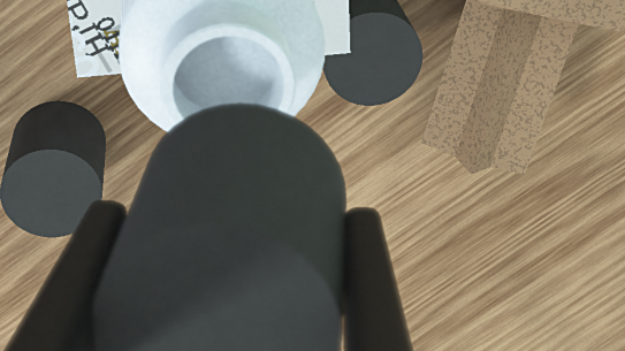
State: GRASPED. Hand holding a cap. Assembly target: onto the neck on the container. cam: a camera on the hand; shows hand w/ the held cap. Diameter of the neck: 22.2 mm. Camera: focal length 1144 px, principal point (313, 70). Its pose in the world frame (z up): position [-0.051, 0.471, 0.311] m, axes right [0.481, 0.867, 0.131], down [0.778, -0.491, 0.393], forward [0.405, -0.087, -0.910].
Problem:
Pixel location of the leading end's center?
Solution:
(244, 195)
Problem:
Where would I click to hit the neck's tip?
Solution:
(228, 88)
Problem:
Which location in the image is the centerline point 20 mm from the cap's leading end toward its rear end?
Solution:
(228, 275)
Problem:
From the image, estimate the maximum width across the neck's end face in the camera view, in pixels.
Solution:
131
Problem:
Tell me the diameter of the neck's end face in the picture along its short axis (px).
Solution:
119
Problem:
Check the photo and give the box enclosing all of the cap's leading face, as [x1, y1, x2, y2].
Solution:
[143, 103, 345, 282]
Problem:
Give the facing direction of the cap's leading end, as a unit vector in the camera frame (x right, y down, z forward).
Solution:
[0.04, -0.37, 0.93]
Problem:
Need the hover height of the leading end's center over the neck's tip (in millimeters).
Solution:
35.4
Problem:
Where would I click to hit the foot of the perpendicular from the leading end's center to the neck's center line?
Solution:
(245, 195)
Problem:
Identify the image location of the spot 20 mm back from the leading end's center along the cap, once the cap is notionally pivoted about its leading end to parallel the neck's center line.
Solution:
(257, 278)
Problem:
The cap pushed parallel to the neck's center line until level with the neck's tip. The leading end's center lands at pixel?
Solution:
(227, 88)
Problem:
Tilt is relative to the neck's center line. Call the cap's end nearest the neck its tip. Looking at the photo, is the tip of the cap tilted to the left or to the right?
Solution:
To the right.
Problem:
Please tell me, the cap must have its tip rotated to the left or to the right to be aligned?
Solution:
To the left.
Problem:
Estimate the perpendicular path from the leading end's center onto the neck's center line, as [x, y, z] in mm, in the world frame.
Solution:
[0.1, 0.1, 0.0]
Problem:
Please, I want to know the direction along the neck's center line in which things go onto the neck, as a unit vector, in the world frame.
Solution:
[0.00, 0.00, -1.00]
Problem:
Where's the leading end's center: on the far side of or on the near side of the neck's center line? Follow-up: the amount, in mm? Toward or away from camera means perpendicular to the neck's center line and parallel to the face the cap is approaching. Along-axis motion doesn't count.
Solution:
0.0 mm
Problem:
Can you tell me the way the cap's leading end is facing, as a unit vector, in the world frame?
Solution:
[0.11, 0.14, -0.98]
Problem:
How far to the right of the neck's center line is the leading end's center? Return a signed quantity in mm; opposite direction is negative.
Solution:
-0.1
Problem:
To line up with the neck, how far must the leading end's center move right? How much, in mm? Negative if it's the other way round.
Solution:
+0.1
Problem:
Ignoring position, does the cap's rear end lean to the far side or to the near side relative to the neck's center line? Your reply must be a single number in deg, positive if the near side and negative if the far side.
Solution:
+3
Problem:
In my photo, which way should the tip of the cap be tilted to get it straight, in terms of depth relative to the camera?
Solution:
Toward the camera
